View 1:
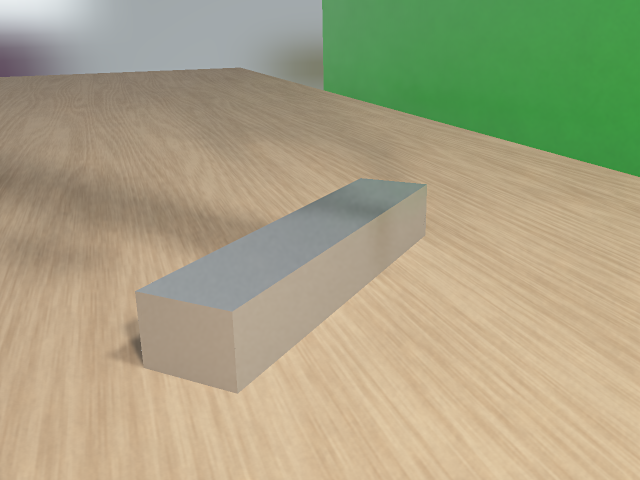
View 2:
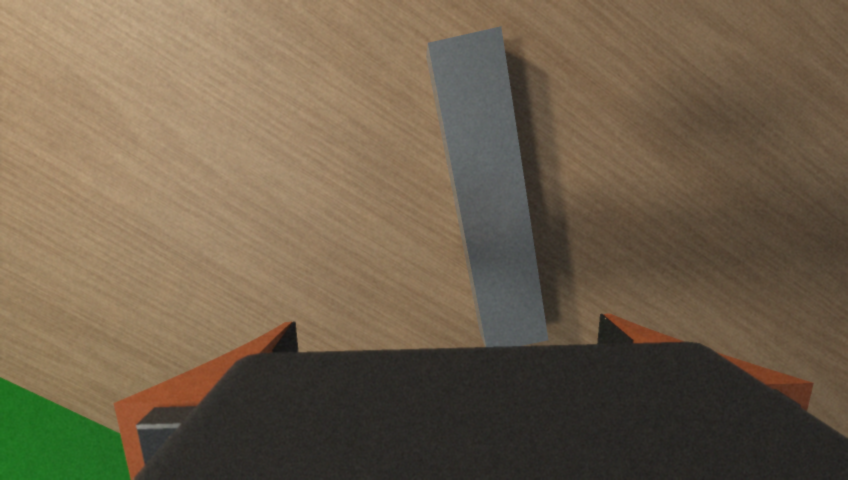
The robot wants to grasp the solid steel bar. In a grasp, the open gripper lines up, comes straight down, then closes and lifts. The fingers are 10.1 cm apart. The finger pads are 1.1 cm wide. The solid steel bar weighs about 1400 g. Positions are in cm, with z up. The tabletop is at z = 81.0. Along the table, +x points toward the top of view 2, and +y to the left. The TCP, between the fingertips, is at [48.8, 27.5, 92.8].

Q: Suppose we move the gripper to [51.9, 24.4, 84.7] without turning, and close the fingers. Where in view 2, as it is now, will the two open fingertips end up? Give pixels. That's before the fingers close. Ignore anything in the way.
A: [398, 210] and [588, 206]

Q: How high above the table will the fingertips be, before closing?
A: 3.7 cm

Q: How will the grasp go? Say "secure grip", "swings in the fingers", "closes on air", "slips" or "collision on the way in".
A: closes on air

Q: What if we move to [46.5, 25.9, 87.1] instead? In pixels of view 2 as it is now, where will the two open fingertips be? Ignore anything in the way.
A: [367, 325] and [569, 320]

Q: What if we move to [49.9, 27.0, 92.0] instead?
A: [315, 298] and [602, 291]

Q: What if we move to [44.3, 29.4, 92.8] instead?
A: [253, 454] and [533, 445]
